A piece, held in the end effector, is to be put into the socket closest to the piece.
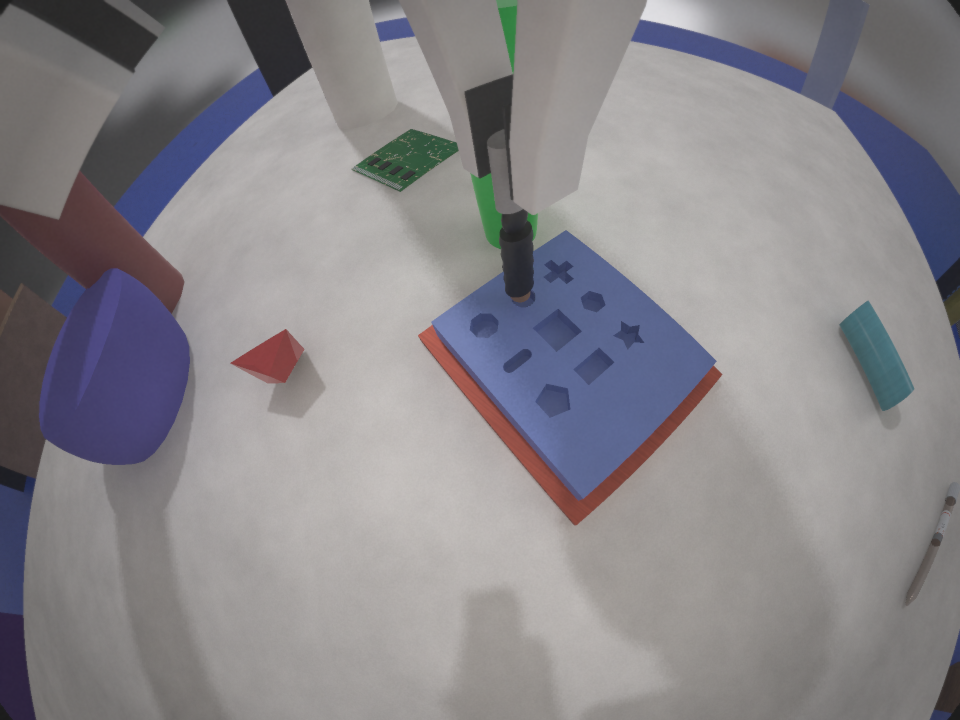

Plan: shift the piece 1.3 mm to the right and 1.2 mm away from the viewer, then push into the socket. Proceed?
Not yet. Twist the piece 8° clockwise, as seen from its back end. Then make that move, and guide it straight in.
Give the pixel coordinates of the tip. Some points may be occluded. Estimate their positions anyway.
[519, 294]
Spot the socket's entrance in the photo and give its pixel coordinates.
[523, 297]
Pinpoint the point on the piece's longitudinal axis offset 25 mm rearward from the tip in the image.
[517, 255]
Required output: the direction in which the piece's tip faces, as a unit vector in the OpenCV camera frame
[0.13, 0.42, 0.90]
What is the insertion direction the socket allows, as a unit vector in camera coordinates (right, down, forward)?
[0.12, 0.42, 0.90]
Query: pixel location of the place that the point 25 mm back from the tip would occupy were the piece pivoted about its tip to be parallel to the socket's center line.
[517, 255]
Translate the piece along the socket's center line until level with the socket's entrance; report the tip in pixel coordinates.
[520, 299]
